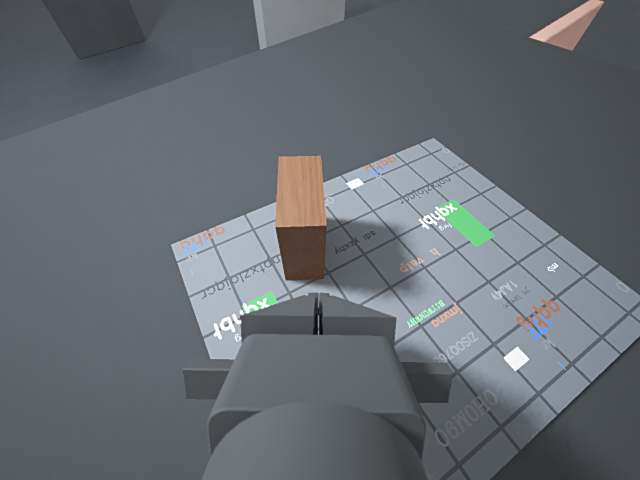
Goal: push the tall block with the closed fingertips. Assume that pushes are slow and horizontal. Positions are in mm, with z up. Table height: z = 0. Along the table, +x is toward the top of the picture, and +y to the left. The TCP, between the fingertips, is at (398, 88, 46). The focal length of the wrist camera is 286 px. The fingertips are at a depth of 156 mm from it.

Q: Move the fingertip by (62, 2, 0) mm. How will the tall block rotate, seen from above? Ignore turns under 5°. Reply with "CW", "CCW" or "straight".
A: CCW

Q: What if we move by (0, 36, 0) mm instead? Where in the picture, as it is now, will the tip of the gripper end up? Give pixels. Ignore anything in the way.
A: (252, 308)

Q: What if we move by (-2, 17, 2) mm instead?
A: (286, 311)
